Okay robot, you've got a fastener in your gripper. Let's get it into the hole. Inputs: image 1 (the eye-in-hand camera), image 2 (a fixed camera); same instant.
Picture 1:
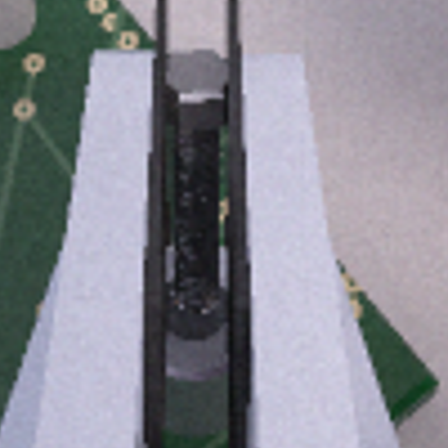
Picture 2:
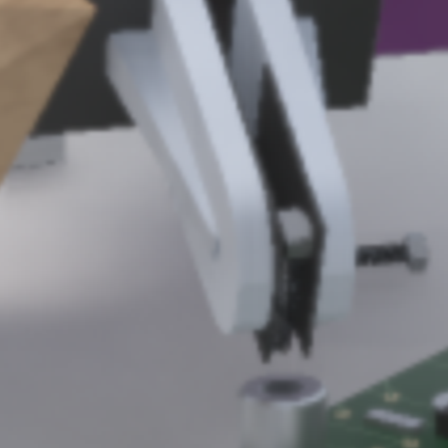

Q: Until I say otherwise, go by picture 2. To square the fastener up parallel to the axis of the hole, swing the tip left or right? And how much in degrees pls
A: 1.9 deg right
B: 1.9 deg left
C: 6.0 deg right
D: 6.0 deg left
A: C
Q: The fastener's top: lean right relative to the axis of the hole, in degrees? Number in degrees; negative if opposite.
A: 6.0
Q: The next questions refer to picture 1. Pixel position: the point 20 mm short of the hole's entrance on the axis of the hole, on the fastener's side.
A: [194, 166]
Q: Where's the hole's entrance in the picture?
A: [194, 305]
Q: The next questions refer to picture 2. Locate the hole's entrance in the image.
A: [282, 387]
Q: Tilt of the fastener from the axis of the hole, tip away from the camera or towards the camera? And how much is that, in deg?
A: Away, 24.4 deg
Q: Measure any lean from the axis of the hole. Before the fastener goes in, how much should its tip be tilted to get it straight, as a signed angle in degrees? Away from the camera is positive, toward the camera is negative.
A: -24.4°
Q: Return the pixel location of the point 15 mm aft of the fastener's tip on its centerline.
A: [290, 239]
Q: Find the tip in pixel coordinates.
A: [277, 345]
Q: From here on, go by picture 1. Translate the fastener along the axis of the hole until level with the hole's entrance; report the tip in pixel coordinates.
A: [196, 323]
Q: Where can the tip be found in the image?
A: [197, 297]
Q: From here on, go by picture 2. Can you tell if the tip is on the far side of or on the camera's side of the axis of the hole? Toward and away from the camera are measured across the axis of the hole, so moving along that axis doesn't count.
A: Far side
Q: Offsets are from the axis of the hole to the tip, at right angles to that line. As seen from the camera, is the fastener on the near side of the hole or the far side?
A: far
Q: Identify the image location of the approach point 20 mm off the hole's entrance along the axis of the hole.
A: [278, 204]
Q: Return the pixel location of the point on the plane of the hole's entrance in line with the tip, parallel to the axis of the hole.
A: [278, 383]
